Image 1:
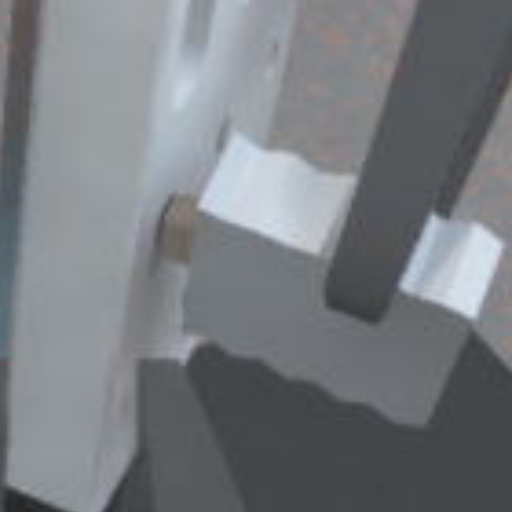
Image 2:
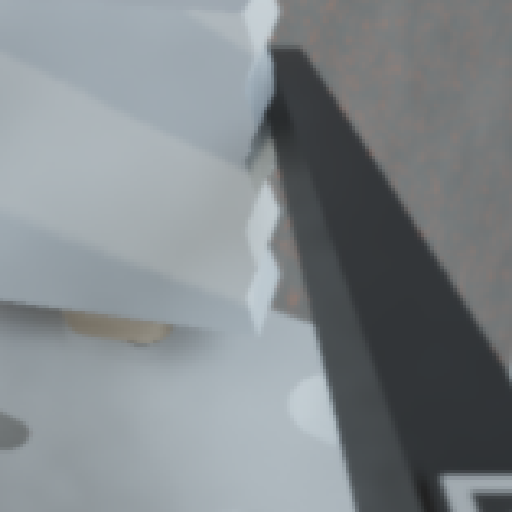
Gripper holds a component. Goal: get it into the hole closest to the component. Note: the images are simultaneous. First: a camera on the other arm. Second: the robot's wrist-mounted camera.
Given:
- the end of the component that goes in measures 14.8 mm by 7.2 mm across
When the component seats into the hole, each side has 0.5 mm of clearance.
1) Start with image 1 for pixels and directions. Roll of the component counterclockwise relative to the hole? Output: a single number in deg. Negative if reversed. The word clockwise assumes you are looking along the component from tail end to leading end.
18
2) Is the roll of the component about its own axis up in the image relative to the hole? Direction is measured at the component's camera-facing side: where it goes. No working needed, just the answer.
No
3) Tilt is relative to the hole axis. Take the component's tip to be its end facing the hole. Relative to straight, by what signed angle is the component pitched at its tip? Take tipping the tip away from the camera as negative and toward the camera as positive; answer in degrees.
+2°
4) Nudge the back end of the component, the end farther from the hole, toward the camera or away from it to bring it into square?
Toward the camera
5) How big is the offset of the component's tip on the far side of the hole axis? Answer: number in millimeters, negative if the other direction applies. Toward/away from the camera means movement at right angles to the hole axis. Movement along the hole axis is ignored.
0.3
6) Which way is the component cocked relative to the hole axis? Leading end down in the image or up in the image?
Up
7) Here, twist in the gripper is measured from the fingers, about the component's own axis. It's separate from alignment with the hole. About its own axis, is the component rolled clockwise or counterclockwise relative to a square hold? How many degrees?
Clockwise, 17°
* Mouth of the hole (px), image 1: (161, 236)
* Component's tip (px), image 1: (169, 223)
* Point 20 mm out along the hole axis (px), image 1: (281, 280)
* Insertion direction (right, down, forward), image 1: [-0.91, -0.34, 0.25]
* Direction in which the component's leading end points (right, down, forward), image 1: [-0.91, -0.37, 0.21]
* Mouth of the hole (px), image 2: (117, 317)
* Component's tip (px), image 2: (118, 324)
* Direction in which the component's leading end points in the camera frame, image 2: [0.04, 0.96, 0.29]
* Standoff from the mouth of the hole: 0.5 mm
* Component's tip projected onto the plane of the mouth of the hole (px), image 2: (118, 327)
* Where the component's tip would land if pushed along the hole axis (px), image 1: (167, 222)
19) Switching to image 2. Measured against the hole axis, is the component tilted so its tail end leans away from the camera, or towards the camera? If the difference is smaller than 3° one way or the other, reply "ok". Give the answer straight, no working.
ok
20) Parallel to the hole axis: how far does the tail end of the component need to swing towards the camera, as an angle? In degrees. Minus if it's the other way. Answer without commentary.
1
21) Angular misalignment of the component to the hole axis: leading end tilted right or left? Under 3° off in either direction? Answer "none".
none
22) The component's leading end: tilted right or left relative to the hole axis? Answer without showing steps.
Right
